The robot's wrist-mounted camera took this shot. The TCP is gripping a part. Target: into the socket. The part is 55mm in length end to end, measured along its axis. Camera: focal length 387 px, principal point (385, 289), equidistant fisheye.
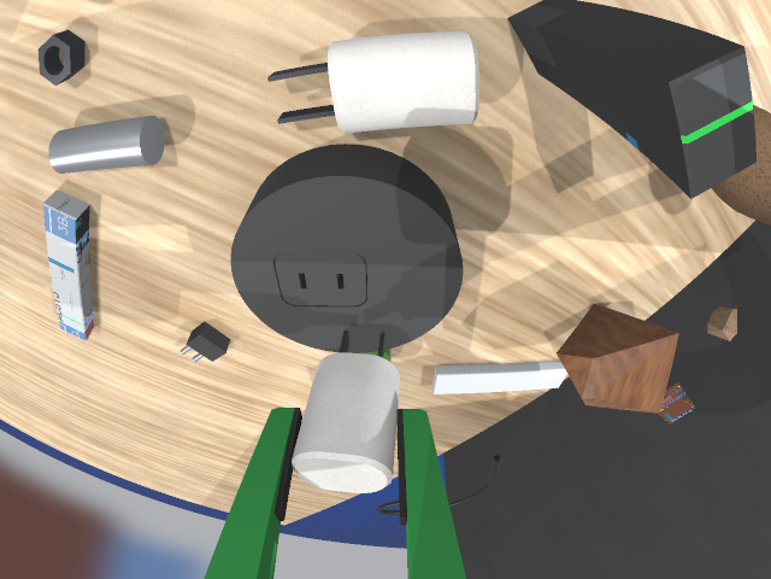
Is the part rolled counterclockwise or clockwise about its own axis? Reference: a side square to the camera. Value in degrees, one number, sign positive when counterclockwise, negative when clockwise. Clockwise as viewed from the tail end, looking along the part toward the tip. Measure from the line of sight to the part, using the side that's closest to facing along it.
9
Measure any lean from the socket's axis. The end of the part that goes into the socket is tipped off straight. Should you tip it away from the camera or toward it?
toward
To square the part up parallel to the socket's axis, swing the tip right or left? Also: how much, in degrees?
6° left
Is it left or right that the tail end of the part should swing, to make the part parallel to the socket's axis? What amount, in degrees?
6° right
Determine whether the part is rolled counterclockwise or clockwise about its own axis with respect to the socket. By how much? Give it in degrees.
1° counterclockwise
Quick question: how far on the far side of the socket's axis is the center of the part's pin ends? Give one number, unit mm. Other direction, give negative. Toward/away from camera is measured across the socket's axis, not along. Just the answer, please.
17
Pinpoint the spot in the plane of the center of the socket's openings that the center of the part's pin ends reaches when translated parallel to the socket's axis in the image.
(365, 320)
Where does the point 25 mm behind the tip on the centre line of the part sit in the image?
(355, 391)
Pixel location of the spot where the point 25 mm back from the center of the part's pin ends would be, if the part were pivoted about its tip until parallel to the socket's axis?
(362, 399)
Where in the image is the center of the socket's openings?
(321, 281)
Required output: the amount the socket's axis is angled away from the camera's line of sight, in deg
43
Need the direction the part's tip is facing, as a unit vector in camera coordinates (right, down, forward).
[0.08, -0.57, 0.82]
